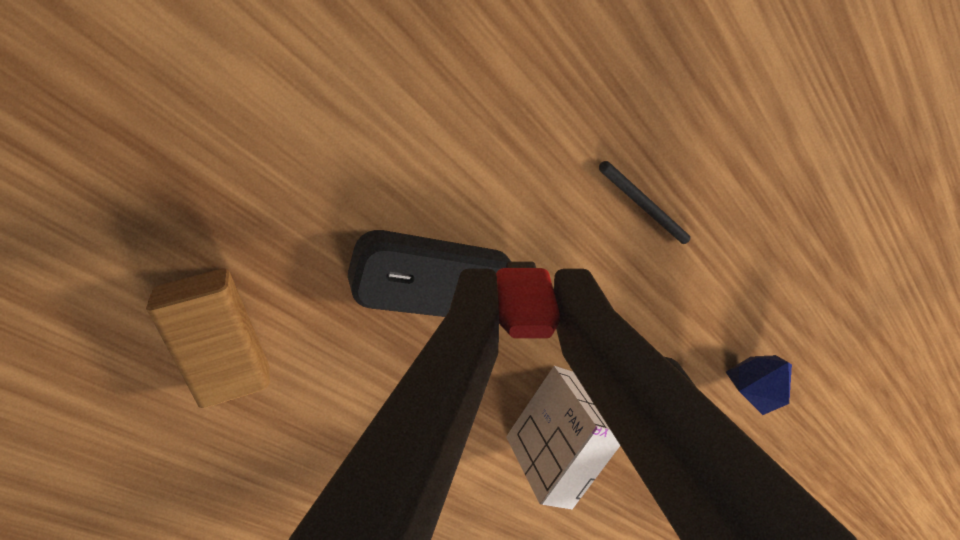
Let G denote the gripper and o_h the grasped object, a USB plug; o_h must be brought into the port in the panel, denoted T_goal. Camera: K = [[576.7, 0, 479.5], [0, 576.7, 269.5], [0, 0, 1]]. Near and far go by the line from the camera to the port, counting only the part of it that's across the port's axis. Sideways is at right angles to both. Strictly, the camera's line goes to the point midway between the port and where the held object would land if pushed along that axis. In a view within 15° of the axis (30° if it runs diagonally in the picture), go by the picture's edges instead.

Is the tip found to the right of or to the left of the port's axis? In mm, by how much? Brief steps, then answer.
Tip at [520, 265], port at [400, 277]
Gap along the axis ≈ 21.3 mm
Pushed straight in, it lands at [495, 233]
Its miss has a component of 103.9 px to the right
Scale that way ≈ 3.24 px/mm
Offset = 103.9 / 3.24 = 32.1 mm
So: 32.1 mm right
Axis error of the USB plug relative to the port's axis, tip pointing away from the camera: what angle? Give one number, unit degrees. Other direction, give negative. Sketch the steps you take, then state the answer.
Tip at [520, 265]
30 mm back along its center line: [529, 317]
If it were straight, that would be at [567, 322]
The difference has a component of 19.9 px nearer to the camera
At about 3.2 px/mm, that's 19.9 / 3.2 = 6.2 mm
Its back end leans asin(6.2 / 30) = 12° that way, so its tip points further from the camera
So: 12
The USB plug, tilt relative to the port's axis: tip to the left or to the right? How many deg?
14° right
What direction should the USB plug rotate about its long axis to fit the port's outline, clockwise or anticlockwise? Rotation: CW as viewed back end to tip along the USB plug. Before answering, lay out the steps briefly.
Across its tip, its midline runs from [506, 265] to [535, 265]
Matched to the port, that would run from [507, 260] to [534, 269]
So it's rolled about 18° anticlockwise
So: Clockwise
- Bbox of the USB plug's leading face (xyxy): [506, 261, 535, 269]
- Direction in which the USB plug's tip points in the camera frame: [0.00, -0.42, 0.91]
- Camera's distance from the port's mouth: 17.8 cm
